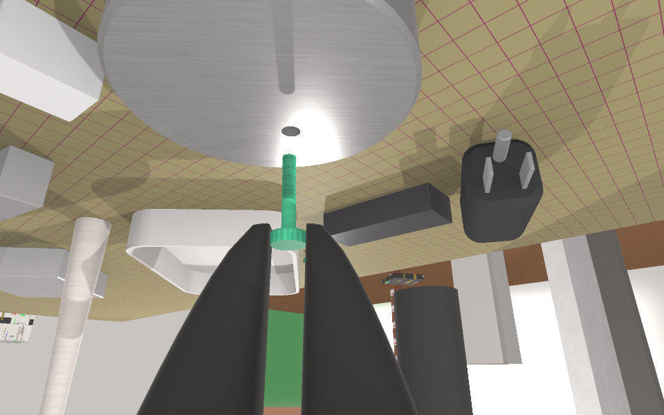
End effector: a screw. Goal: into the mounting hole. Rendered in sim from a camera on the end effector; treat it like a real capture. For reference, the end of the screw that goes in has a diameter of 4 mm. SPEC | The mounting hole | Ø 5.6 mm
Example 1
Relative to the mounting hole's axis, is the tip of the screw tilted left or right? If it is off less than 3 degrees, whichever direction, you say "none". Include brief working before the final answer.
Tip at [289, 156]
20 mm back along its center line: [288, 223]
If it were straight, that would be at [287, 223]
The difference has a component of 1.7 px right
At about 3.83 px/mm, that's 1.7 / 3.83 = 0.4 mm
Its back end leans asin(0.4 / 20) = 1° that way, so its tip points left
Final answer: none

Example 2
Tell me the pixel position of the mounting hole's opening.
[291, 131]

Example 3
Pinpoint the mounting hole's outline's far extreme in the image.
[290, 136]

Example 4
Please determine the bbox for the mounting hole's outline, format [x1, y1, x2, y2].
[281, 126, 300, 136]

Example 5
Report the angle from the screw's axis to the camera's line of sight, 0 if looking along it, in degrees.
61

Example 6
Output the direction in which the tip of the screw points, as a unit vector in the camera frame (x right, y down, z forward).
[-0.03, -0.93, 0.38]

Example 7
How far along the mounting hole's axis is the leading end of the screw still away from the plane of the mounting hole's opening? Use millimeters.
8.6 mm

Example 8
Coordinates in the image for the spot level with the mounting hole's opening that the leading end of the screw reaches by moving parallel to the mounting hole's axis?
[290, 130]
